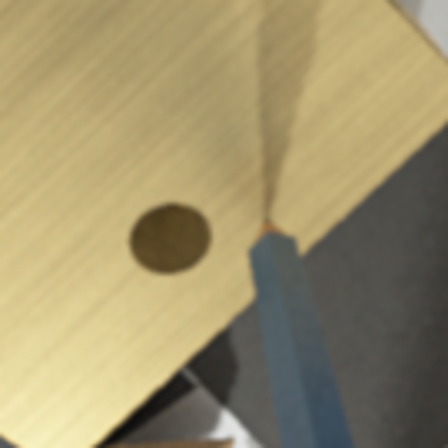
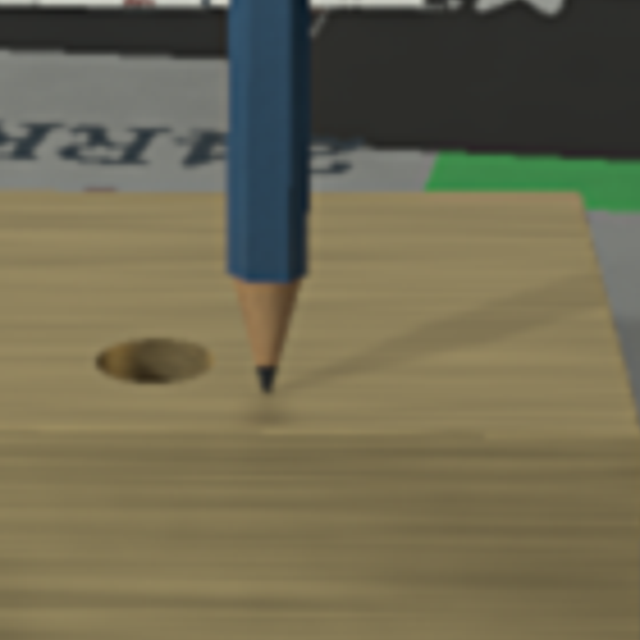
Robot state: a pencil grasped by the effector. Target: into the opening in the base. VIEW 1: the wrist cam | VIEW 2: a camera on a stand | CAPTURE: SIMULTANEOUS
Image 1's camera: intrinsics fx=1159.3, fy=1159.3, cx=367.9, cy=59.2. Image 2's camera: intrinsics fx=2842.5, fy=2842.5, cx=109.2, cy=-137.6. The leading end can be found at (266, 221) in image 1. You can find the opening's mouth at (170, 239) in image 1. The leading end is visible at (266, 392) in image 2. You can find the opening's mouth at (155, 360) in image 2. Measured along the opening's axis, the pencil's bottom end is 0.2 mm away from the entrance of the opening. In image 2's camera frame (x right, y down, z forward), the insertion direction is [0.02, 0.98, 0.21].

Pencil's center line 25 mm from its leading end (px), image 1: (283, 293)
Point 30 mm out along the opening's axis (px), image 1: (190, 352)
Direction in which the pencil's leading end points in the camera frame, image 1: [-0.18, -0.28, 0.94]
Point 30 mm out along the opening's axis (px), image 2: (150, 99)
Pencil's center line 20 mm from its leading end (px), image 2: (268, 207)
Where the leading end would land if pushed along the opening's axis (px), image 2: (266, 394)
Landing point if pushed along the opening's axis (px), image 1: (266, 220)
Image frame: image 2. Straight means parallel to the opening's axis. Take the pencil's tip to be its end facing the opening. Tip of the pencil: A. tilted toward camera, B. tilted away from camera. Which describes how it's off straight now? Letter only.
A
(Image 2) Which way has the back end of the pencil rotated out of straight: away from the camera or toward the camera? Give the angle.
Away from the camera, 7°
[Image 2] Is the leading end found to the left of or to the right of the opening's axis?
Right
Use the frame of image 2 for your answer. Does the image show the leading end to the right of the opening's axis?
Yes
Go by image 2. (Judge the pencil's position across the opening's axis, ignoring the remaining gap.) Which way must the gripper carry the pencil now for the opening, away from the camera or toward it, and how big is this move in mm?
Away from the camera, 9.7 mm.
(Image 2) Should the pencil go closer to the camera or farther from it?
Farther
